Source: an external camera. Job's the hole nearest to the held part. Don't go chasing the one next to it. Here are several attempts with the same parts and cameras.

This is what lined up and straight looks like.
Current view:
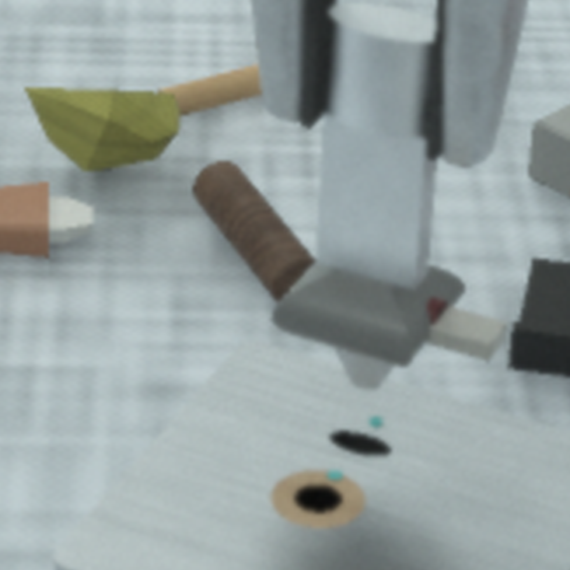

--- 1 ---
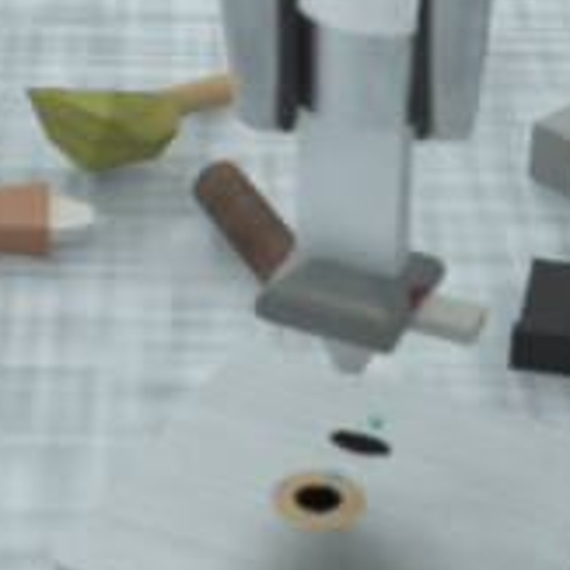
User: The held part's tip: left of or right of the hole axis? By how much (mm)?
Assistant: Left, 2.2 mm
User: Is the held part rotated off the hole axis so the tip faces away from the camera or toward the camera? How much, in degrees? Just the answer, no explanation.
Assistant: Away, 3 deg
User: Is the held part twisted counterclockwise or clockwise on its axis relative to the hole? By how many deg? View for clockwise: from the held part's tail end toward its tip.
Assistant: Counterclockwise, 1 deg
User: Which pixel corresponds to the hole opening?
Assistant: (360, 443)

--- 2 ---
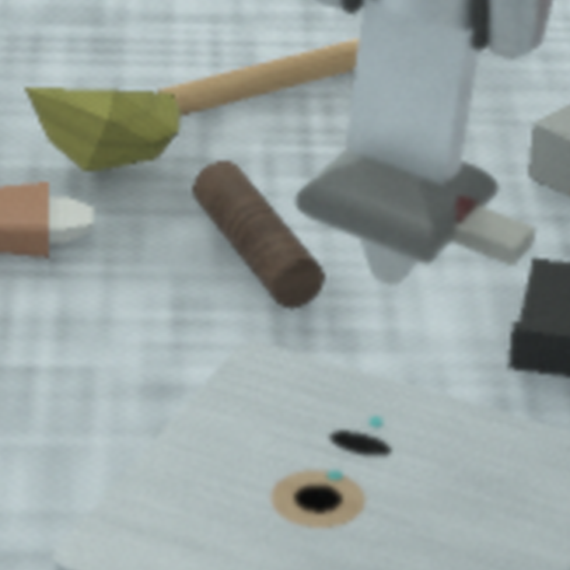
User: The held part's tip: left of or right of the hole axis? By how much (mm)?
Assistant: Right, 1.8 mm
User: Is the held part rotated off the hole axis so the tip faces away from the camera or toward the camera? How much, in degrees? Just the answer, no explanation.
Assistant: Away, 3 deg
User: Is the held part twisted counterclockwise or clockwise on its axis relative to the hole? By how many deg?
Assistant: Clockwise, 4 deg
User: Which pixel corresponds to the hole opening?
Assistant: (360, 443)

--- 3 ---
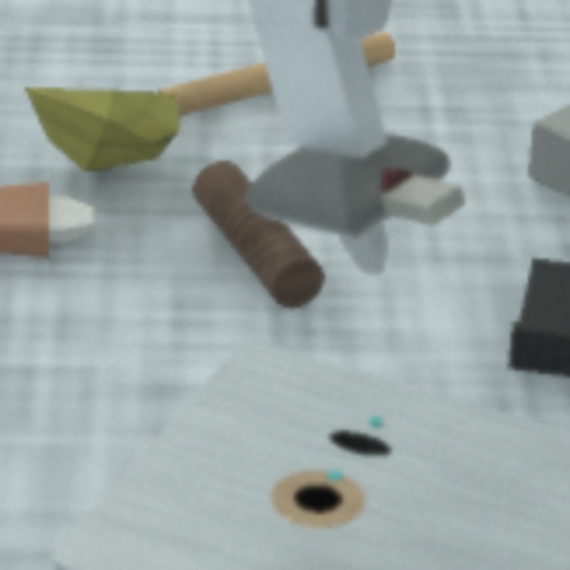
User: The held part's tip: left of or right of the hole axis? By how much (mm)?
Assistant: 0.0 mm
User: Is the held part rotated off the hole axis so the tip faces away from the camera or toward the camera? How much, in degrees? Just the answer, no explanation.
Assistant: Toward, 5 deg
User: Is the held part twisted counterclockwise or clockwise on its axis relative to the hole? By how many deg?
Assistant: Clockwise, 22 deg
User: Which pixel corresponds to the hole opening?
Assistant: (360, 443)
